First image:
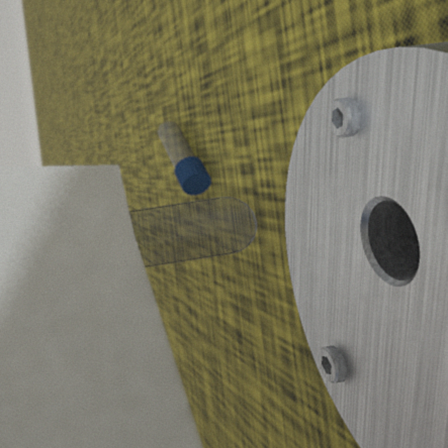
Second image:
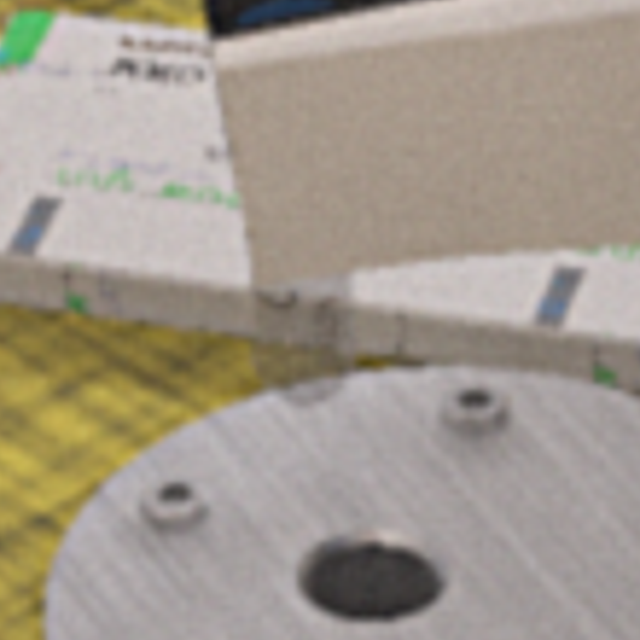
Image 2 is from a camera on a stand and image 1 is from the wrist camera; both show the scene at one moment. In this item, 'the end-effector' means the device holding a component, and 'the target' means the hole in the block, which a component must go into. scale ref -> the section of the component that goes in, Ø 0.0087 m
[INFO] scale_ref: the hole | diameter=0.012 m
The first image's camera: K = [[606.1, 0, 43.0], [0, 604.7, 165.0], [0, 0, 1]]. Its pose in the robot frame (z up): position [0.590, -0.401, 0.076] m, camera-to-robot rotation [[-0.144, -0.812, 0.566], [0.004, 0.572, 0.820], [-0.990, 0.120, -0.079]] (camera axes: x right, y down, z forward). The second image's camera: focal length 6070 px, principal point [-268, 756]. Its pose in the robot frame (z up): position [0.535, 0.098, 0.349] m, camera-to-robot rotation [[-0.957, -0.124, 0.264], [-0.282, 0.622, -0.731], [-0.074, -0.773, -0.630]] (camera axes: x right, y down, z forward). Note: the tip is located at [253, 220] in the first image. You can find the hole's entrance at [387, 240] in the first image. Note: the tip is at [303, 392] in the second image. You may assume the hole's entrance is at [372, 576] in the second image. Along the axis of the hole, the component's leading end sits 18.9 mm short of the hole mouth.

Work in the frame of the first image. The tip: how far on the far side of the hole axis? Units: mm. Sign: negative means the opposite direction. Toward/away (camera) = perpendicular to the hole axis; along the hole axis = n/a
+2.1
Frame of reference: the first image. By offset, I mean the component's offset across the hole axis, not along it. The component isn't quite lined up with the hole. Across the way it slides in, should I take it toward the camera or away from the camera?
toward
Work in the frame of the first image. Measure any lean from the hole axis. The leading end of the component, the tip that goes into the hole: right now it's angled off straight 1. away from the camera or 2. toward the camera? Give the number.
2
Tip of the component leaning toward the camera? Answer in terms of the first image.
Yes
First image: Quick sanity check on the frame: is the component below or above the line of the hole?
Above
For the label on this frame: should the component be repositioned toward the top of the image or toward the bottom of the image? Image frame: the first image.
Bottom
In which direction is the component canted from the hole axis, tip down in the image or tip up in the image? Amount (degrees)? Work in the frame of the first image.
1.2 degrees up
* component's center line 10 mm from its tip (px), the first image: [189, 230]
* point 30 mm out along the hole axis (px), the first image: [193, 267]
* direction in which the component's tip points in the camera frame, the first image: [0.99, -0.15, 0.06]
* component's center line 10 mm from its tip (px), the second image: [302, 300]
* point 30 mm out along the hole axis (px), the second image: [369, 297]
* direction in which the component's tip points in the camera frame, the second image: [0.08, 0.75, 0.66]
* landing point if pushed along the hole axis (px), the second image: [307, 565]
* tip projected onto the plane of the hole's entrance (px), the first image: [371, 205]
